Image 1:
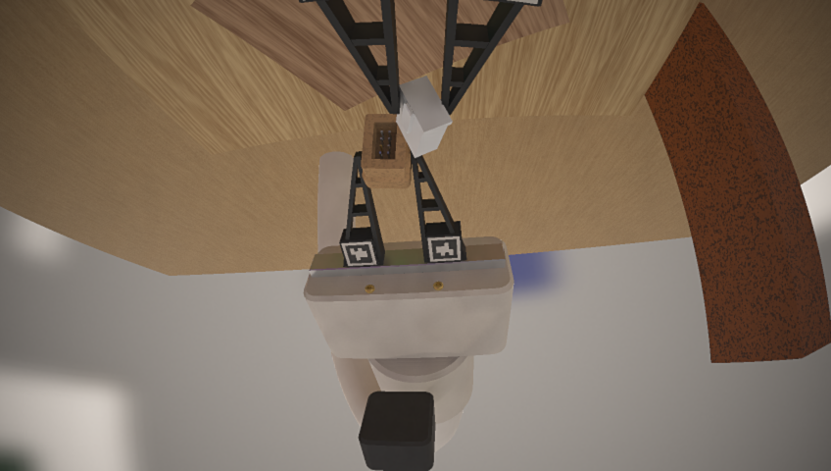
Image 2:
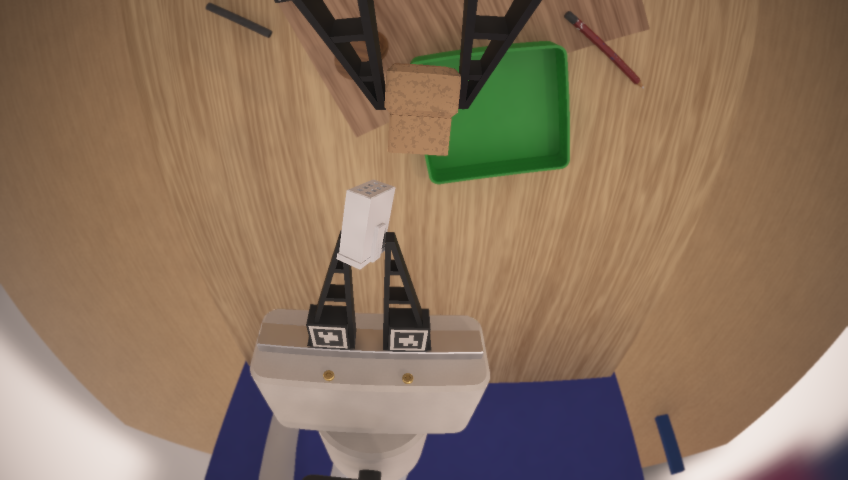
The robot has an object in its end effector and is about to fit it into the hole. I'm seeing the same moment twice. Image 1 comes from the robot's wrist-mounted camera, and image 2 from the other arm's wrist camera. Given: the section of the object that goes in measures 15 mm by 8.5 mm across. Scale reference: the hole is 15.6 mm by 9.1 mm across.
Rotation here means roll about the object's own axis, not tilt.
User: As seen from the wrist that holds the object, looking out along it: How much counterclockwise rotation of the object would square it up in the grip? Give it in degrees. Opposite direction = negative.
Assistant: -27.9

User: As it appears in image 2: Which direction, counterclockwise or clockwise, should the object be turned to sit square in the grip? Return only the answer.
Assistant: counterclockwise

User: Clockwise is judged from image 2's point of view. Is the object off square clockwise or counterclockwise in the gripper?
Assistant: clockwise

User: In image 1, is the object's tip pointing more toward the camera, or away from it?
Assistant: away
